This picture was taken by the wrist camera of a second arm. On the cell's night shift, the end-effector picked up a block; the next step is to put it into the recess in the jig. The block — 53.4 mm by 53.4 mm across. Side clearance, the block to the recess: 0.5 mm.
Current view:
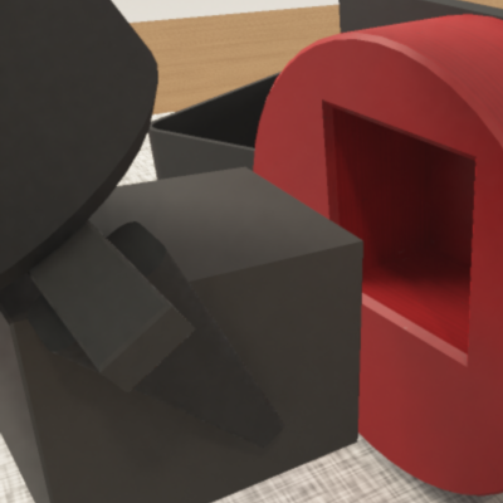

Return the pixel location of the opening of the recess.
[393, 232]
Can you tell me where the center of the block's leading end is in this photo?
[302, 300]
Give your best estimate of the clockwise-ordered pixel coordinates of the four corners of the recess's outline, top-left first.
[326, 108], [469, 162], [462, 357], [337, 283]
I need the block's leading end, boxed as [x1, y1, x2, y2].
[248, 169, 363, 438]
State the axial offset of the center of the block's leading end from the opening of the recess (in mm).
31.0 mm
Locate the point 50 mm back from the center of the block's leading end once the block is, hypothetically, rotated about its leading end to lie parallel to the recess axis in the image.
[104, 382]
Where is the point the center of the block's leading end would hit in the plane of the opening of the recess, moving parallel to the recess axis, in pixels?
[396, 262]
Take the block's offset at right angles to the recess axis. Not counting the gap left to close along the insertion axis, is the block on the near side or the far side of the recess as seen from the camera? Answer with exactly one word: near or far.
far
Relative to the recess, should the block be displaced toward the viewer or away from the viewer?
Toward the viewer
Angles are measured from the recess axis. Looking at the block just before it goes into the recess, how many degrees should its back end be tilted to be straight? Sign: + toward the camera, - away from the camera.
+2°
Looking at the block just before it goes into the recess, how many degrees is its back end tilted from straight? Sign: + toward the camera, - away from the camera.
-2°
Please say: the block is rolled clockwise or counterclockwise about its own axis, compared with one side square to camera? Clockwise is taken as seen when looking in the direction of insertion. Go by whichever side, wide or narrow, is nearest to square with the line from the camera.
Clockwise
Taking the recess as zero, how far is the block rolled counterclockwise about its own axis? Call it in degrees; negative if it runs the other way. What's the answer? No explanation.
0
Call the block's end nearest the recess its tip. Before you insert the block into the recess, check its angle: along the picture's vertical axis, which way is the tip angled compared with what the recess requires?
Down
